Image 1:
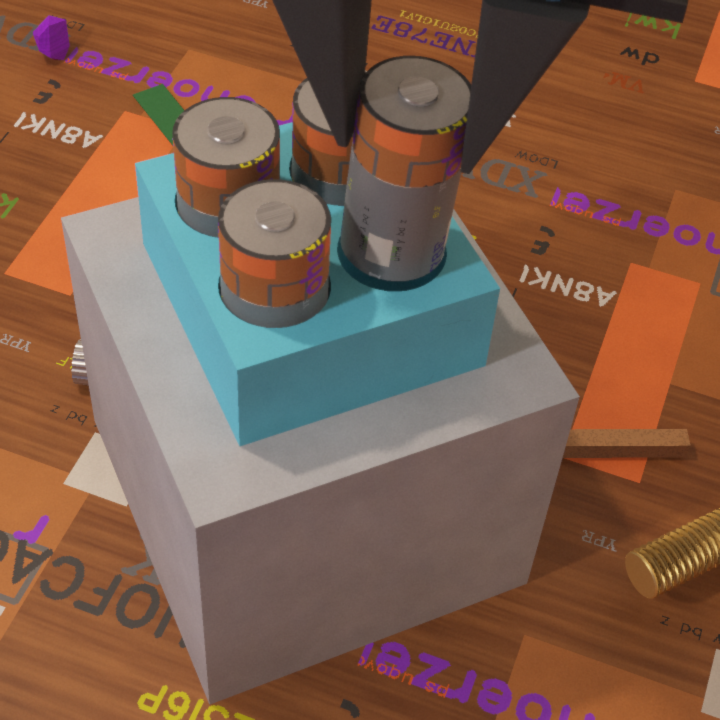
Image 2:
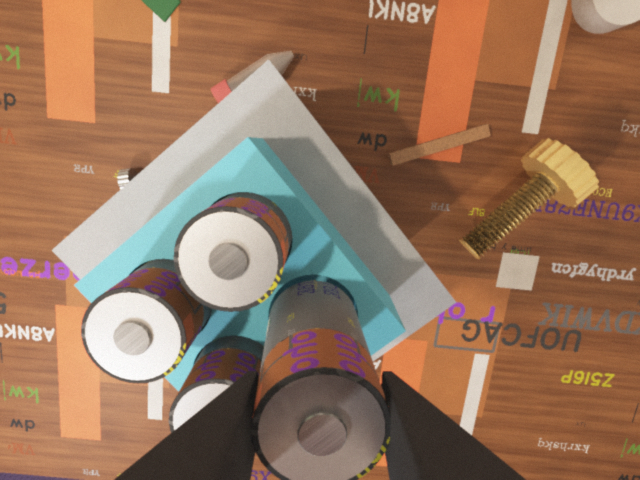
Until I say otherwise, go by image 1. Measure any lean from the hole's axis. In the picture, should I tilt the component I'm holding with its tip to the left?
No

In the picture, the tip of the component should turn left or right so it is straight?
right
